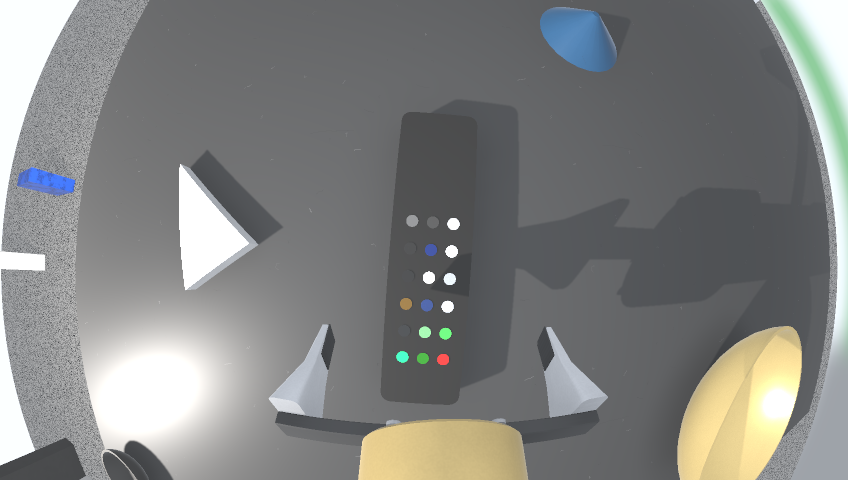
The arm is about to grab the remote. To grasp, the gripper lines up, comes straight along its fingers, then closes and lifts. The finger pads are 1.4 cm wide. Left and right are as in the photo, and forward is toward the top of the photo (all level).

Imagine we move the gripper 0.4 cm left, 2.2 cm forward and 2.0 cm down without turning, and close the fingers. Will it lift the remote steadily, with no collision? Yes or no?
No

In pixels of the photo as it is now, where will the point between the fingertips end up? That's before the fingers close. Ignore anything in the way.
(429, 288)
